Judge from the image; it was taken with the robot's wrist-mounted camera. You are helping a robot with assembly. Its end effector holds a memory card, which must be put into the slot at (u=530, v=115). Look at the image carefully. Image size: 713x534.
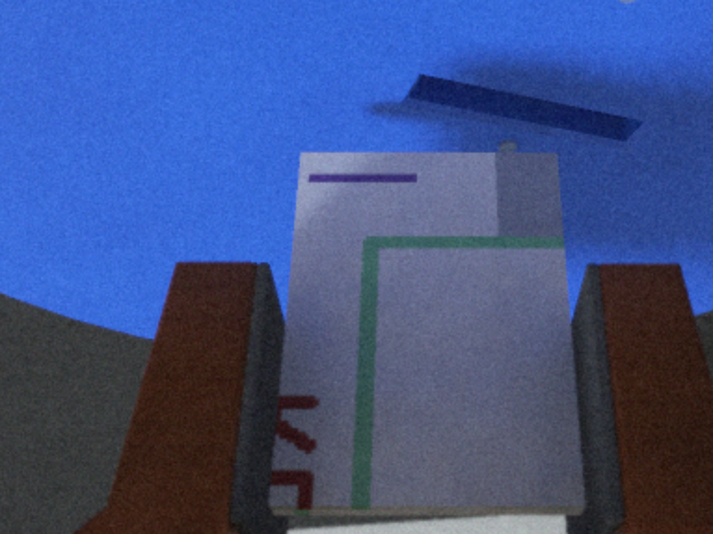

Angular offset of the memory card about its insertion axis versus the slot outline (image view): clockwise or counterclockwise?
counterclockwise
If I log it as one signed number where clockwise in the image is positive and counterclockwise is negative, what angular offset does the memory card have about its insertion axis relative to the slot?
-23.4°
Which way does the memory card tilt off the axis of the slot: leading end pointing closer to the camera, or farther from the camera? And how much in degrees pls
2.4 degrees closer
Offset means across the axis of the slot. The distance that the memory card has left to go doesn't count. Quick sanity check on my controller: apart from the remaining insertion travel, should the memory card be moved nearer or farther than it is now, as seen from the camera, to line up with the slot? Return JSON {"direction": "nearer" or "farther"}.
{"direction": "farther"}
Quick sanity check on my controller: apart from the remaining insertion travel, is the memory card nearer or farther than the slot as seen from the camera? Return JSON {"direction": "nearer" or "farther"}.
{"direction": "nearer"}
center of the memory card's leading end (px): (429, 156)
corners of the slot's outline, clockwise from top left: (423, 79), (646, 126), (627, 146), (408, 103)
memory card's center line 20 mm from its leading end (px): (428, 361)
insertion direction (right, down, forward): [-0.09, -0.77, 0.64]
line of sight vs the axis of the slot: 53.6 degrees
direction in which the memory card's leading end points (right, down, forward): [0.00, -0.80, 0.60]
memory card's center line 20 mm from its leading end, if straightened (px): (449, 354)
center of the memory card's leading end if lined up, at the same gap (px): (542, 175)
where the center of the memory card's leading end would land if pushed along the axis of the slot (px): (422, 94)
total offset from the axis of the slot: 12.1 mm
